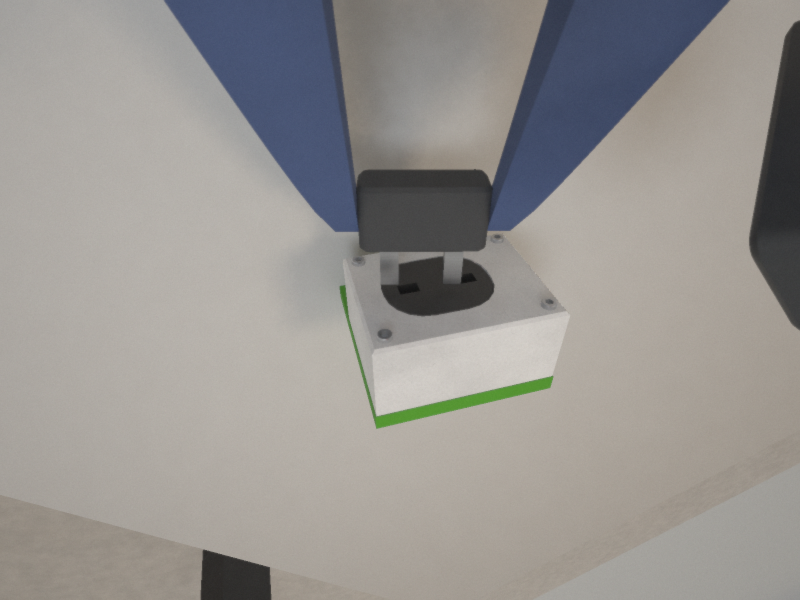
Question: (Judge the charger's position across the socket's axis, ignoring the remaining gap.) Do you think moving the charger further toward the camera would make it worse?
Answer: Yes
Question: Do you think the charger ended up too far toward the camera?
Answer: Yes
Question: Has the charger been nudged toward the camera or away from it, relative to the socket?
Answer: Toward it
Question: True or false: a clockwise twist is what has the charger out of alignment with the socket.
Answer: True
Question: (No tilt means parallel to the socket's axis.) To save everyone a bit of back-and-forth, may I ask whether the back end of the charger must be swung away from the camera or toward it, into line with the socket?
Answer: Toward
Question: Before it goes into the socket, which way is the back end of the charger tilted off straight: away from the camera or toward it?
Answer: The back end is tilted 3° away from the camera.
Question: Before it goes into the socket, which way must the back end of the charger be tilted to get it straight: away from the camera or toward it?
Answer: The back end must be tilted 3° toward the camera.
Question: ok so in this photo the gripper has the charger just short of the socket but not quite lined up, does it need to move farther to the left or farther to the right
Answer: farther to the right
